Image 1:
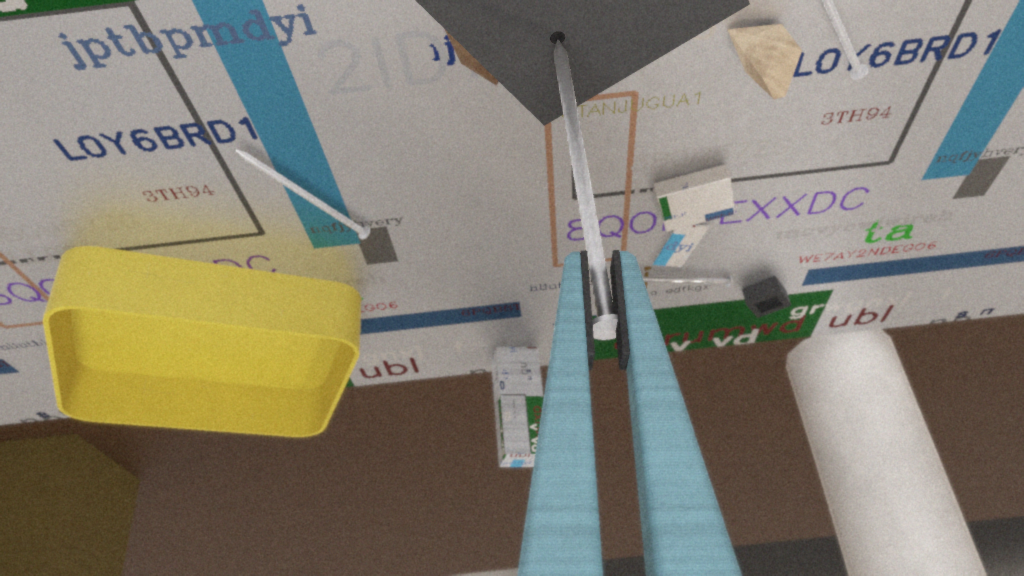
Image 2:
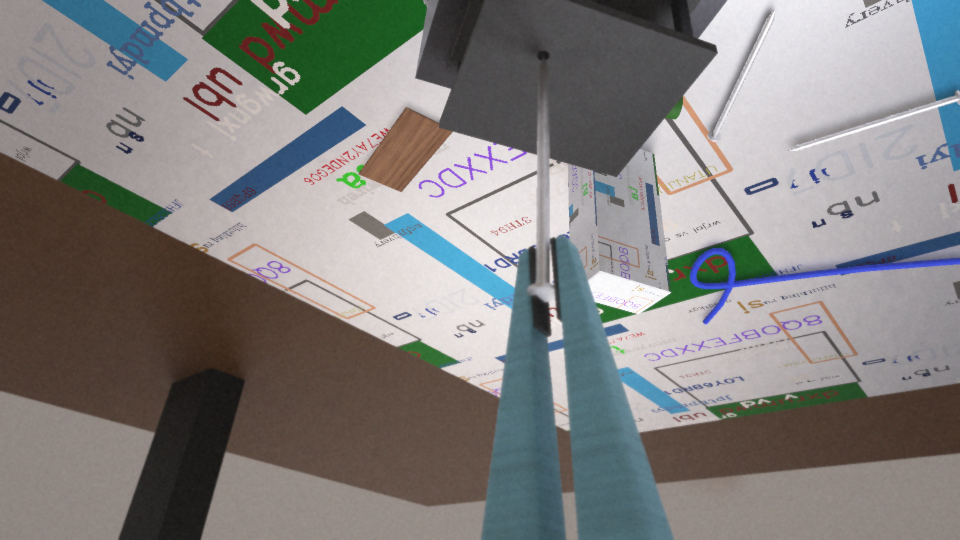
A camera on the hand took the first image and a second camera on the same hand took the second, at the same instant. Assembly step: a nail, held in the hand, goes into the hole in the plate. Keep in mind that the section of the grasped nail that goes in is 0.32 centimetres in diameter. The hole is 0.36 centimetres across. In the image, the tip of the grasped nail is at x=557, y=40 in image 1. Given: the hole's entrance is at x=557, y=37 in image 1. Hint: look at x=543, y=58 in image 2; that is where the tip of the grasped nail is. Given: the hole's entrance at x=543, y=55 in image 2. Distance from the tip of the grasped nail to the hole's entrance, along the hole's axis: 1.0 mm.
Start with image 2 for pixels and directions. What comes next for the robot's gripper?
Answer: It's lined up and straight, so slide it straight in.
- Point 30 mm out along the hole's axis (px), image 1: x=573, y=129
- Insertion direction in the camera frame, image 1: [-0.08, -0.83, 0.55]
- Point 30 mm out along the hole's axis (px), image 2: x=542, y=130
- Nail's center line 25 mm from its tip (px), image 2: x=543, y=120
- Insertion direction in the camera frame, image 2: [0.06, -0.85, 0.52]
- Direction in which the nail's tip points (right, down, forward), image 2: [0.06, -0.85, 0.52]
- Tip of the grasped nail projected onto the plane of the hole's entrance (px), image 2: x=543, y=55
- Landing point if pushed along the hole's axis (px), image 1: x=557, y=37

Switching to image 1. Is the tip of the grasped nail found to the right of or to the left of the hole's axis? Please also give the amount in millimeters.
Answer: 0.0 mm
